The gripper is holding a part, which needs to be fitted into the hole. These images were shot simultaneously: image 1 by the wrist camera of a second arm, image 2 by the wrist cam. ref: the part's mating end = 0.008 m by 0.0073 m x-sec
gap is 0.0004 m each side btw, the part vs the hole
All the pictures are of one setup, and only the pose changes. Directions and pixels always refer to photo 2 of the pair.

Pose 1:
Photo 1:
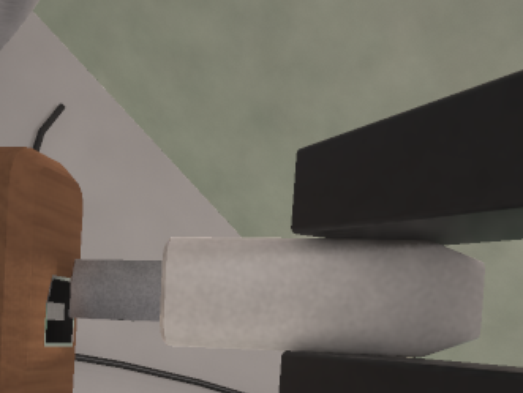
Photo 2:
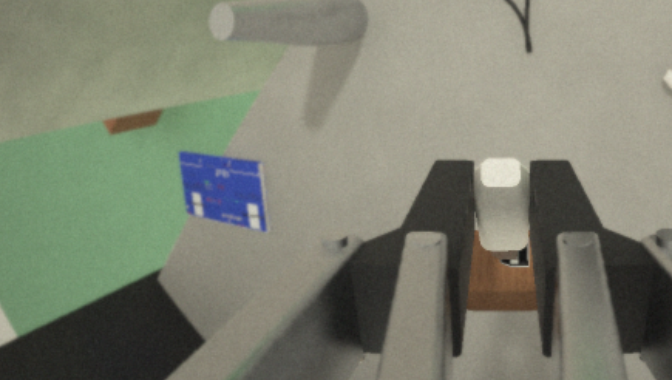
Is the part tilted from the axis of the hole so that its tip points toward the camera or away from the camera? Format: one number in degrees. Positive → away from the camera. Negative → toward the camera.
-1

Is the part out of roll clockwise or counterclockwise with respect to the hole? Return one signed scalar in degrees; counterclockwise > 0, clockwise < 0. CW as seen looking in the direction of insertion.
0

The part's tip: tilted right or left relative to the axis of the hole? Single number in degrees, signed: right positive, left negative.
1

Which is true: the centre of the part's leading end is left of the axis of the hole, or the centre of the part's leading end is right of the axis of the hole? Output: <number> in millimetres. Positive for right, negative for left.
-3.0
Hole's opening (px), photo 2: (514, 252)
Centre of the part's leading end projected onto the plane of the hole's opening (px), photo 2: (504, 249)
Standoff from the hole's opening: 2.2 mm

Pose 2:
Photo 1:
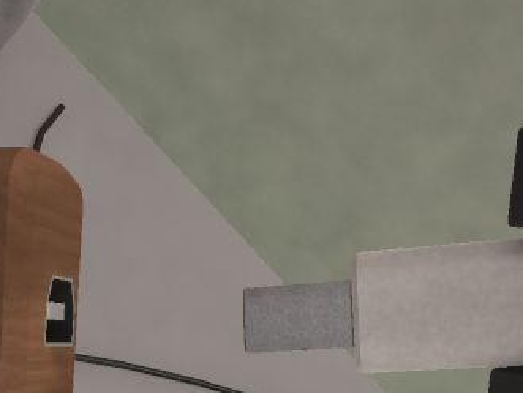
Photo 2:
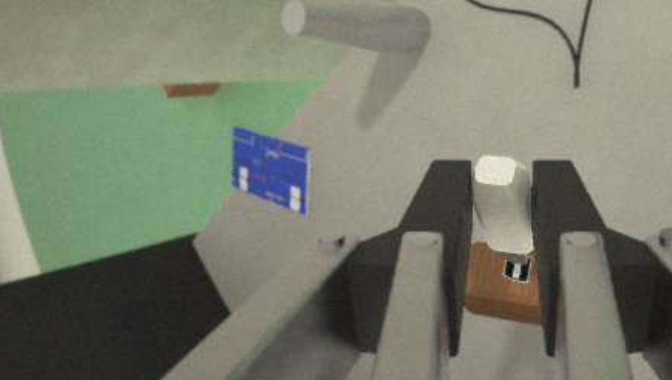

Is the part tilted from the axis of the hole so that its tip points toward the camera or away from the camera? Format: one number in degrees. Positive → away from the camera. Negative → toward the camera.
-1

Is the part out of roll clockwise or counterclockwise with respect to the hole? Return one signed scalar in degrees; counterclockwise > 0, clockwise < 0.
0

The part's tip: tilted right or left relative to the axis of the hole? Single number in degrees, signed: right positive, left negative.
7

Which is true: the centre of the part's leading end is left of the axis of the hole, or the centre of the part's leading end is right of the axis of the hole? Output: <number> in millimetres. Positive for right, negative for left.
-0.5
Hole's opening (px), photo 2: (517, 268)
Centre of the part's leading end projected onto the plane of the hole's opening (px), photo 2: (515, 276)
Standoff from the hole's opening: 24.9 mm

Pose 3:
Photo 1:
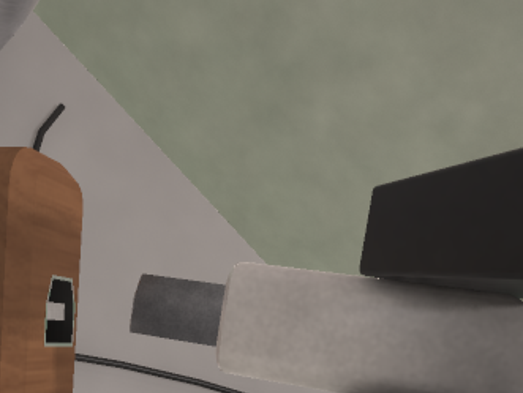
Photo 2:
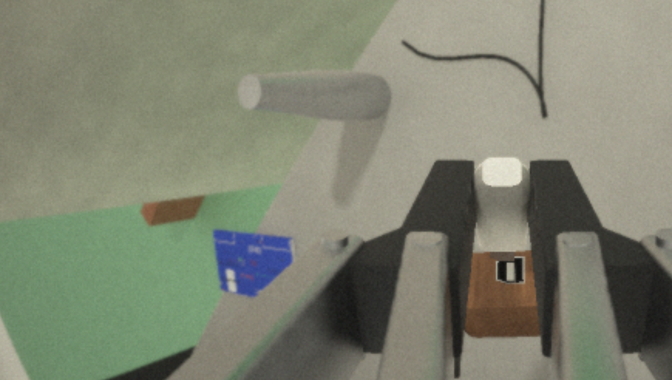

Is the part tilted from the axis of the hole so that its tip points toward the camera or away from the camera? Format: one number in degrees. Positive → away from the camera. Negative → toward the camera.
9

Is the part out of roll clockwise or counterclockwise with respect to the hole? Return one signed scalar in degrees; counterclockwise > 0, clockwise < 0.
0

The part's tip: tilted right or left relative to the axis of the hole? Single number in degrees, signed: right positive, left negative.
-4

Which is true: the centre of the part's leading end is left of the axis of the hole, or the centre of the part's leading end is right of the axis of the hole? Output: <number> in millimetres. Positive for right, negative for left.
-1.3
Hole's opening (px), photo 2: (510, 270)
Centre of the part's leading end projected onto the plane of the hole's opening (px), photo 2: (505, 265)
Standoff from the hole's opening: 10.8 mm

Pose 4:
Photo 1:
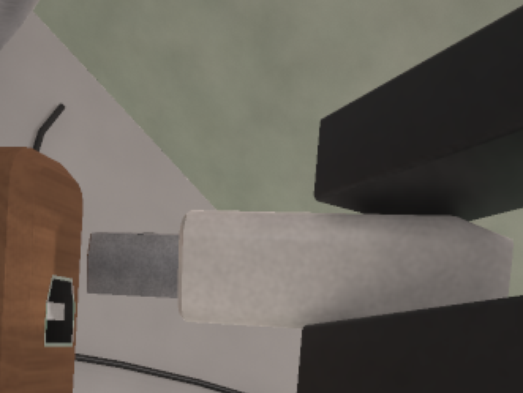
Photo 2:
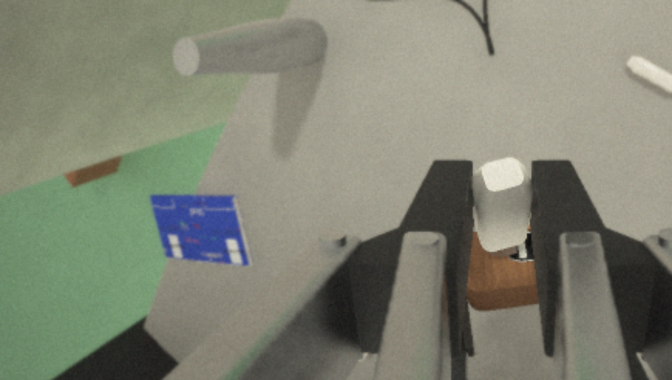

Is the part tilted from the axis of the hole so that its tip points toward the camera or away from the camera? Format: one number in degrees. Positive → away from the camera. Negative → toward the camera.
1

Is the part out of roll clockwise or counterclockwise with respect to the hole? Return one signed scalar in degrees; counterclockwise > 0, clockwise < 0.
8

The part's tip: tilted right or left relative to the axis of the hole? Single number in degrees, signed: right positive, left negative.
0

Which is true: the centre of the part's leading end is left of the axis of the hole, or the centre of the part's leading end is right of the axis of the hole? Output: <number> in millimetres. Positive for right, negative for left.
-6.5
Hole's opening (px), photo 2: (522, 247)
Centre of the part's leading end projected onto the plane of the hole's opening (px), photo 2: (500, 249)
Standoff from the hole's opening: 4.6 mm
